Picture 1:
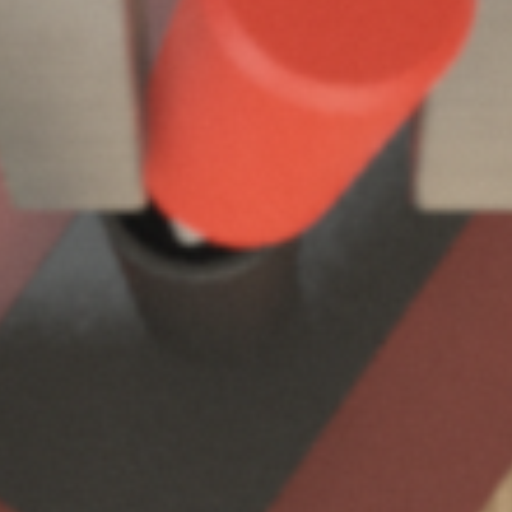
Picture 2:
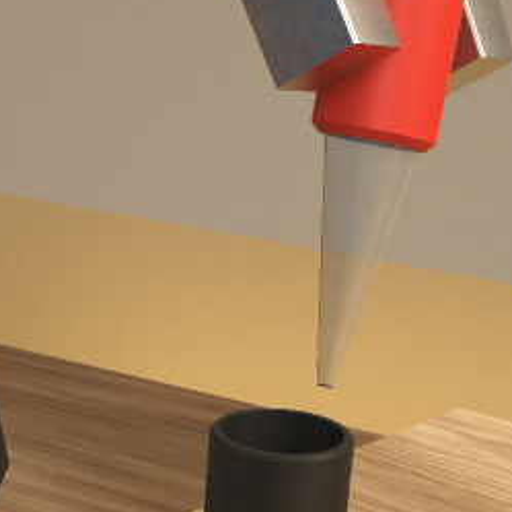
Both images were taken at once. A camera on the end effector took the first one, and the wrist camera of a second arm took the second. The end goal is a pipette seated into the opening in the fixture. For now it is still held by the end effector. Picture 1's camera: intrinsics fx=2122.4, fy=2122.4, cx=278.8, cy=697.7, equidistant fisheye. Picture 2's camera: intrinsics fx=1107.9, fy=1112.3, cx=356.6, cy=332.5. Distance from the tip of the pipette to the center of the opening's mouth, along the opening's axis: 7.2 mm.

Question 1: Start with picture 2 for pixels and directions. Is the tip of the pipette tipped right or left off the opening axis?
Left
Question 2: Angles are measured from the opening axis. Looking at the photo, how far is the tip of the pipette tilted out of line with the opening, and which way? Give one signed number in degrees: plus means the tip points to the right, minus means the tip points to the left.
-5.3°
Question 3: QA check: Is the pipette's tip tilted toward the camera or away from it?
The tip is tilted 7.6° toward the camera.
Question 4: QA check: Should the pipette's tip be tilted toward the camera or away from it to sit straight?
The tip should be tilted 7.6° away from the camera.
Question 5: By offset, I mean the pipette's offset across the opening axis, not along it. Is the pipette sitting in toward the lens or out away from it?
in
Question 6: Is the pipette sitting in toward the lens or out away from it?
in
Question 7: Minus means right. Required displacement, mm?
4.4 mm
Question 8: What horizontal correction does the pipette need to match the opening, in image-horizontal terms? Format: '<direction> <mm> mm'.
left 4.4 mm
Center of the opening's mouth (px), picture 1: [196, 176]
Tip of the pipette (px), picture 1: [189, 228]
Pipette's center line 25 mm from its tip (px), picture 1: [234, 151]
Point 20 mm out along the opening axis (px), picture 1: [185, 115]
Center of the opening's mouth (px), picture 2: [282, 431]
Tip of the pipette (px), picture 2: [325, 385]
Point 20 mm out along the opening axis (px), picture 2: [297, 264]
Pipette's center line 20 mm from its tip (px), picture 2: [358, 211]
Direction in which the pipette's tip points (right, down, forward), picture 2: [-0.19, 0.98, 0.11]
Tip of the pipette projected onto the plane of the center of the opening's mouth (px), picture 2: [319, 445]
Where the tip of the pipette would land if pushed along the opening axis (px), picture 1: [193, 246]
